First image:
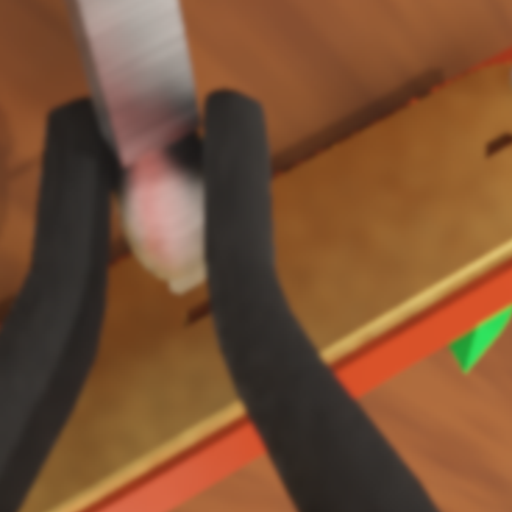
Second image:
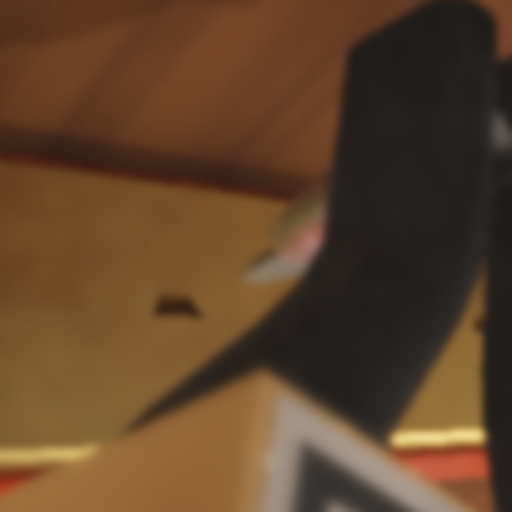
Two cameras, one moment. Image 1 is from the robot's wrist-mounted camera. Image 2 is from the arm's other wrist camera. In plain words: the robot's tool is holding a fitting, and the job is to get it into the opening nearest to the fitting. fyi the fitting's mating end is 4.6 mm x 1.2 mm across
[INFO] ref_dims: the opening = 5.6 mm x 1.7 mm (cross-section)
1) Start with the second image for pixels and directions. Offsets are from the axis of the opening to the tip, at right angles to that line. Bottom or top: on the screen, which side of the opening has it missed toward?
bottom
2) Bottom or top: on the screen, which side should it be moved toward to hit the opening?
top
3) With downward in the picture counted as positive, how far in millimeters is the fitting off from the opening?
+1 mm
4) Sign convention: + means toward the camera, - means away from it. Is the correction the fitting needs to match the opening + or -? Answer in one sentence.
The correction is -.
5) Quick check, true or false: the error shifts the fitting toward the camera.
True
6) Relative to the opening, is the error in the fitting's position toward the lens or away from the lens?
Toward the lens
